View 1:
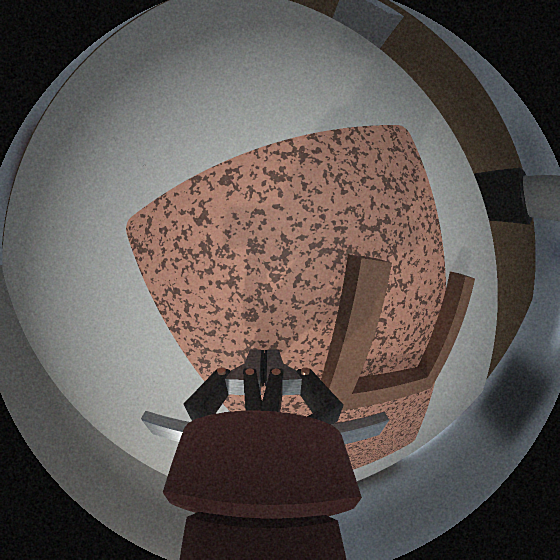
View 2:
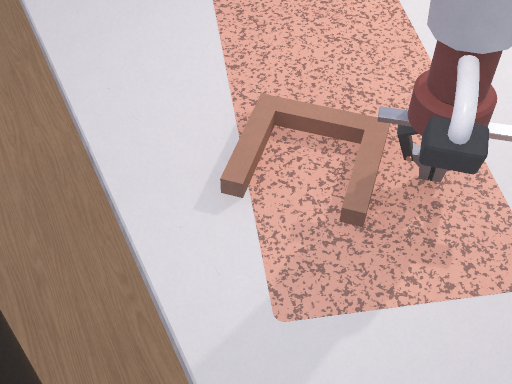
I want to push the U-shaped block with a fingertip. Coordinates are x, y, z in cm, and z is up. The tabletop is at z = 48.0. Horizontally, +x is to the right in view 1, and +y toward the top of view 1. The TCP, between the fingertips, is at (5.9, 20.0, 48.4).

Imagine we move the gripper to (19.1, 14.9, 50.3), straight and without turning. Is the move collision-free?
No

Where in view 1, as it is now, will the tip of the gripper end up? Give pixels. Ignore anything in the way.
(417, 394)

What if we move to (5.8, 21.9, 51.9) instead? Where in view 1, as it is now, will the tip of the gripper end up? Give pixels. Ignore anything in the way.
(259, 370)

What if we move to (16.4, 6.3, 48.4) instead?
(361, 434)

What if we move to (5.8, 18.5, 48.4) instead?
(263, 374)

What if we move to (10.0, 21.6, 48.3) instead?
(328, 331)

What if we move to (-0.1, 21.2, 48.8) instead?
(173, 339)
